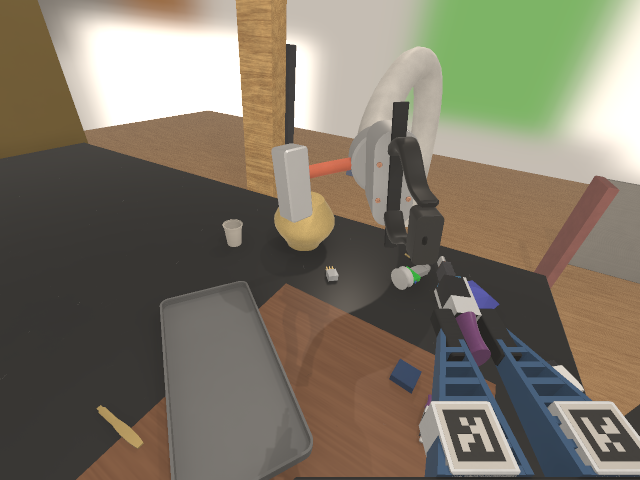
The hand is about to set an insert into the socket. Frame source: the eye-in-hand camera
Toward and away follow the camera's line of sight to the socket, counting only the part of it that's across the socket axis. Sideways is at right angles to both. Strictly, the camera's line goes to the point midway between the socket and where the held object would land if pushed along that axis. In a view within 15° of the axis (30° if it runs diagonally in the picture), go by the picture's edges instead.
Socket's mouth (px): (424, 241)
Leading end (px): (440, 259)
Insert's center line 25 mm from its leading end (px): (454, 299)
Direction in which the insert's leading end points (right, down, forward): [0.07, -0.65, 0.76]
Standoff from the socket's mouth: 27.9 mm
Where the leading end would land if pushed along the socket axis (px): (424, 232)
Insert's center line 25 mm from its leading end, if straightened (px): (460, 292)

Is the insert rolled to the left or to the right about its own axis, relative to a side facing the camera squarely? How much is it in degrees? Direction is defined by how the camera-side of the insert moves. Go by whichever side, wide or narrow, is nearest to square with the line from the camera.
Hard to tell from this view: somewhere between 18.0° right and 50.0° right. A closer look or another angle would help.

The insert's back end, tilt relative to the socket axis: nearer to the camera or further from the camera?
Further

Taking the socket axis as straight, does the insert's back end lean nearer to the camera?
No

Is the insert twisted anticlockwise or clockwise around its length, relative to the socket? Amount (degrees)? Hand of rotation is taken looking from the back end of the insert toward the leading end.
Hard to tell from this view: somewhere between 36.0° clockwise and 5.0° clockwise. A closer look or another angle would help.

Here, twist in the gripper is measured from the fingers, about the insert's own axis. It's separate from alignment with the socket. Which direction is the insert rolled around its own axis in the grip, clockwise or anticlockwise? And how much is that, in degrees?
Hard to tell from this view: probably between 18.0° clockwise and 14.0° anticlockwise. A closer look or another angle would help.

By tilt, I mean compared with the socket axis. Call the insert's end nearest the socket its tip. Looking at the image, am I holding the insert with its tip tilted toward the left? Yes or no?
No

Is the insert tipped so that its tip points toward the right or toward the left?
Its tip points toward the right.

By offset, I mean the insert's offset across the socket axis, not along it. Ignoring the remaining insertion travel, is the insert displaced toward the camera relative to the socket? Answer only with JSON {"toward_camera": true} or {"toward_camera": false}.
{"toward_camera": true}

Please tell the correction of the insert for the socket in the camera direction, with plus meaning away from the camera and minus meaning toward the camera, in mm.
+5.5 mm
